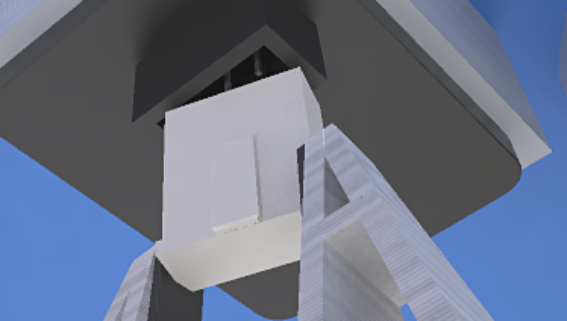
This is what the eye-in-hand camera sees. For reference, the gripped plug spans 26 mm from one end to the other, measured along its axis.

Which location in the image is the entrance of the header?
(228, 102)
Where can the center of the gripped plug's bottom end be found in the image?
(242, 107)
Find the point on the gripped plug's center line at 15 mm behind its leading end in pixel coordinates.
(248, 185)
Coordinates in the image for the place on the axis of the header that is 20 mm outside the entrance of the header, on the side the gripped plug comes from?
(234, 202)
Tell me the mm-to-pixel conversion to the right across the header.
6.8
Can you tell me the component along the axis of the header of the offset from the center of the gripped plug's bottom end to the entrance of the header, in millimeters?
1.0 mm
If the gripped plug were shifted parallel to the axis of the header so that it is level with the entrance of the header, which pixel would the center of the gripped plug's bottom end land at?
(242, 103)
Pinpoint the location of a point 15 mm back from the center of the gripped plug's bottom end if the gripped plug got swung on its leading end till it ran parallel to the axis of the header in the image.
(248, 181)
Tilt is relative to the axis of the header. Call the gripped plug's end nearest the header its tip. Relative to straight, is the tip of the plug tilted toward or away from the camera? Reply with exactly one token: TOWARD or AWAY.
TOWARD
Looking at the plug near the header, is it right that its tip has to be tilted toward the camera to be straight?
No
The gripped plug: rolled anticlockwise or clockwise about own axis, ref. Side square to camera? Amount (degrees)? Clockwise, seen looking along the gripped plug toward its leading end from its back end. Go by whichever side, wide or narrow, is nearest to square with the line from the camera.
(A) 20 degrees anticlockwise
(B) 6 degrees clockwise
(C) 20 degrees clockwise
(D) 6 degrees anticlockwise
A
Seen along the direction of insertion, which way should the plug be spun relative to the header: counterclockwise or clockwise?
It should be spun counterclockwise.
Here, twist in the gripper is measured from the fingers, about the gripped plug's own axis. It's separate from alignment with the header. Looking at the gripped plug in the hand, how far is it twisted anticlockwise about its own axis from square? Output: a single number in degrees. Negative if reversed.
-18
